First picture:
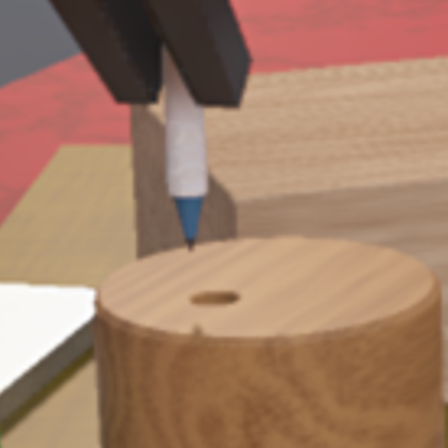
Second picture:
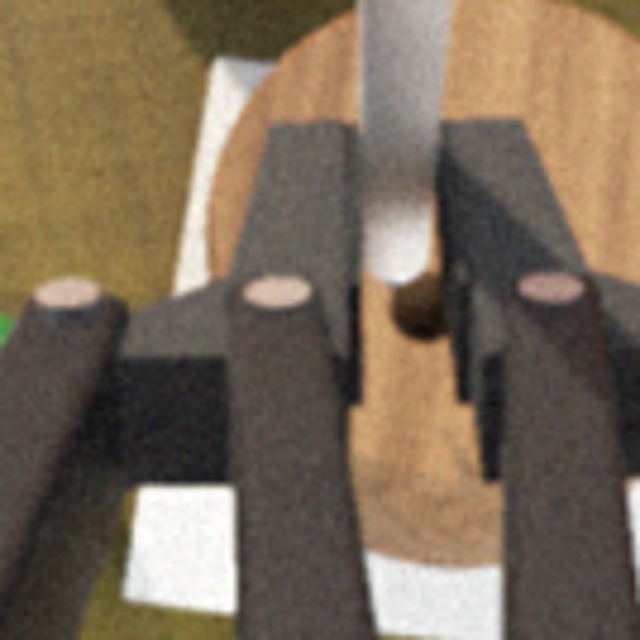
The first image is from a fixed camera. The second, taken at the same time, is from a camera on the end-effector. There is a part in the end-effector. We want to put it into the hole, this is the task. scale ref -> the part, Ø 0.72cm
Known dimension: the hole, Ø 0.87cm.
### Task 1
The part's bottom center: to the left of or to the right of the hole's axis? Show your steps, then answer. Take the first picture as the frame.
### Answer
Bottom at (191,251), hole at (215,298)
Gap along the axis ≈ 8.7 mm
Pushed straight in, it lands at (193,297)
Its miss has a component of 21.9 px left
Scale that way ≈ 5.47 px/mm
Offset = 21.9 / 5.47 = 4.0 mm
So: Left

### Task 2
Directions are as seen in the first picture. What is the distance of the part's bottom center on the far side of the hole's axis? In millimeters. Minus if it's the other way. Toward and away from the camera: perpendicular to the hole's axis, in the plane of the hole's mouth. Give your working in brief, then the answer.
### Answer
The first picture: bottom at (191,251), hole at (215,298)
The second picture: bottom at (391,285), hole at (426,306)
Let g be the gap along the axis, d the offset away from the first picture's camera, and s the offset to the right in the first picture
s ≈ -4.0 mm
In the first picture it looks 8.7 mm out along the axis: 0.96 g + 0.29 d = 8.7
In the second picture it looks 1.9 mm out along the axis: 0.32 g + 0.83 d + 0.45 s = 1.9
Solving: g = 8.7 mm, d = 1.1 mm
So: 1.1
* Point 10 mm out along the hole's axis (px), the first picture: (212,245)
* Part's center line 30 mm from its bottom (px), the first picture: (183,90)
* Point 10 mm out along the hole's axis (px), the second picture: (429,278)
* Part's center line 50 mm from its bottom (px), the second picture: (400,95)
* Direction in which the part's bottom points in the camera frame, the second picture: [0.02, 0.45, 0.89]
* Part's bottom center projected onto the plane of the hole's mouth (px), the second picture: (390,310)
